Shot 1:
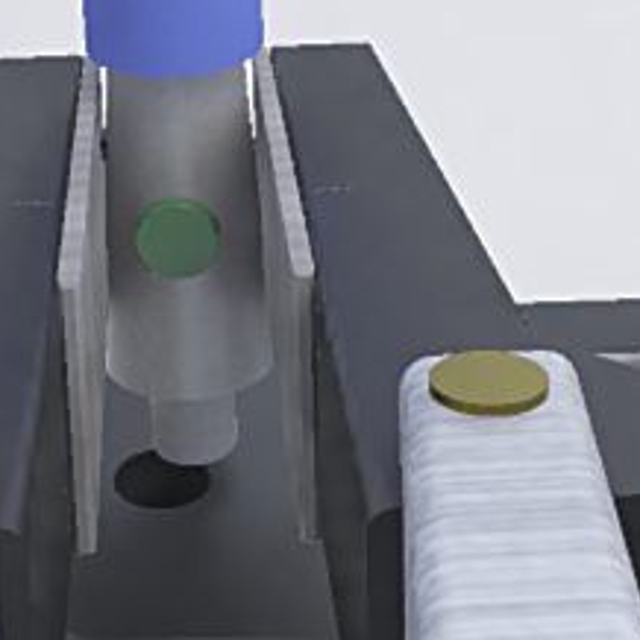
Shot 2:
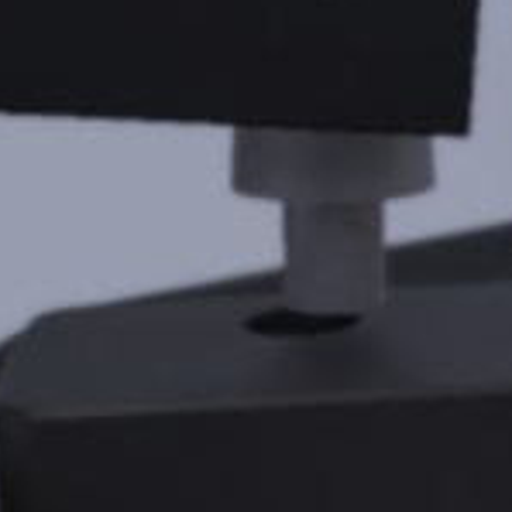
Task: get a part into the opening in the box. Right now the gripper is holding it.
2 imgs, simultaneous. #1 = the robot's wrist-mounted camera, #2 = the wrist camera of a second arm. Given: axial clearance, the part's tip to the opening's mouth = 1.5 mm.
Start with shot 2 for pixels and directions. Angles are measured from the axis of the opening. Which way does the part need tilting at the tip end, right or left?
Right
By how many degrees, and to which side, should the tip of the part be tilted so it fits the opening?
2° to the right
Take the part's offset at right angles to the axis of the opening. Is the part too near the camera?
Yes
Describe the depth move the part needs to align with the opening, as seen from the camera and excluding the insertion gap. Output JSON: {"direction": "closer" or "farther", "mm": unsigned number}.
{"direction": "farther", "mm": 2}
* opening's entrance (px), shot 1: (161,478)
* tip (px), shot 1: (194,442)
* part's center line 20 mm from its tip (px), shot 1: (181,175)
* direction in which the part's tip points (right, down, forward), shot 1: [0.04, 0.94, 0.33]
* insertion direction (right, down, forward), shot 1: [0.00, 0.93, 0.37]
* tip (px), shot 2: (334,303)
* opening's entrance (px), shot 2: (301,320)
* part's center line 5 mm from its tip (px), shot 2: (333,216)
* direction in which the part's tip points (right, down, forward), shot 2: [0.00, 0.97, 0.22]
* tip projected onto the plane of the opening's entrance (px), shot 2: (335,329)
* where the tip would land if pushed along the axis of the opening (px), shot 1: (194,461)
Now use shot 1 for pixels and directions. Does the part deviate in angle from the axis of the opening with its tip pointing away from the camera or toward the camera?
toward
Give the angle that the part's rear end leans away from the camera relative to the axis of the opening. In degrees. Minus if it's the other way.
2
